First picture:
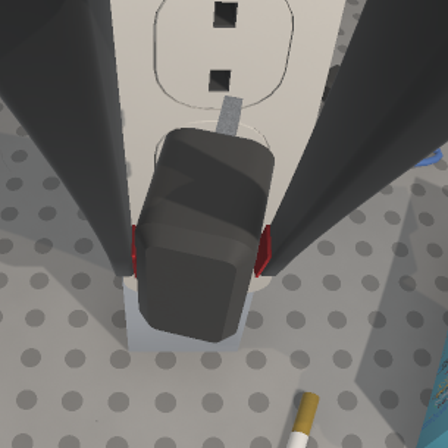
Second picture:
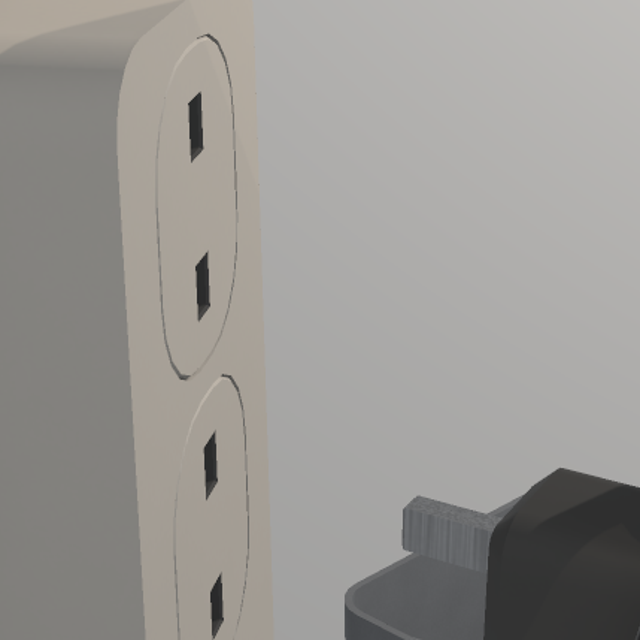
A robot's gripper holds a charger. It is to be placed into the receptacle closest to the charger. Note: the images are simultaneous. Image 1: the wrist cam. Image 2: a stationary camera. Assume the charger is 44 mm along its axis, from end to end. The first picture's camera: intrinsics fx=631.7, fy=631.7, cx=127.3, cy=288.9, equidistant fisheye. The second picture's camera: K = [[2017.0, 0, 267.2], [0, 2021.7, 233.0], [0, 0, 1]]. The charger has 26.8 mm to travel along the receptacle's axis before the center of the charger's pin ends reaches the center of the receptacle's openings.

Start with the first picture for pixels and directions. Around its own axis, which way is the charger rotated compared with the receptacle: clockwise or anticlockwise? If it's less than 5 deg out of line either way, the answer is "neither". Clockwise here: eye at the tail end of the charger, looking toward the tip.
neither
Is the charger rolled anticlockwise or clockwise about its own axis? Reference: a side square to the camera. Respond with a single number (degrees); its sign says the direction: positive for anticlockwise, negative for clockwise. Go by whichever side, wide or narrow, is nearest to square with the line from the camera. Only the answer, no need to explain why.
4
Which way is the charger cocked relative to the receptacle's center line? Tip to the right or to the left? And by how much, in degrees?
Right, 15 deg
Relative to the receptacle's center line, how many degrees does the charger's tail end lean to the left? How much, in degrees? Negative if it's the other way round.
15
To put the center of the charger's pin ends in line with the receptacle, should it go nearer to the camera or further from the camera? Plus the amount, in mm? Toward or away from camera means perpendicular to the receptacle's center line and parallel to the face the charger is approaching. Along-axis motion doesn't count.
Nearer, 5.4 mm
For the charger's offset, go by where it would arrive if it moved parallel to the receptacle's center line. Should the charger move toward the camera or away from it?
toward
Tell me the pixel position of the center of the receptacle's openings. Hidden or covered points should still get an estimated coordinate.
(222, 49)
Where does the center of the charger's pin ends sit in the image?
(228, 137)
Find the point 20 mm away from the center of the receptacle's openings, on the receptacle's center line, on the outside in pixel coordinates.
(229, 101)
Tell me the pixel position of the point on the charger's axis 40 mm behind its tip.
(191, 283)
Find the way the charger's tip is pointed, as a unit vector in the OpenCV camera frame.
[0.27, -0.86, 0.44]
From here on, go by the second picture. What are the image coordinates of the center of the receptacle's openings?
(213, 536)
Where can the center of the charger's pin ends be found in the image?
(404, 593)
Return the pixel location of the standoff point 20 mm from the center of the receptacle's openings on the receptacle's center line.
(355, 551)
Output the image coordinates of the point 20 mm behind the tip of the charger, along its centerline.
(542, 633)
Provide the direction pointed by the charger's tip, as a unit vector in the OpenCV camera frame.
[-0.87, -0.19, 0.45]
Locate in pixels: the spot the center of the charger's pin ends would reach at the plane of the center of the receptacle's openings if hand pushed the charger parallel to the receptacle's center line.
(215, 572)
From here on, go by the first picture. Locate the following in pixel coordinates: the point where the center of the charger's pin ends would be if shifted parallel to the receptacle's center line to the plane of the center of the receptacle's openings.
(220, 65)
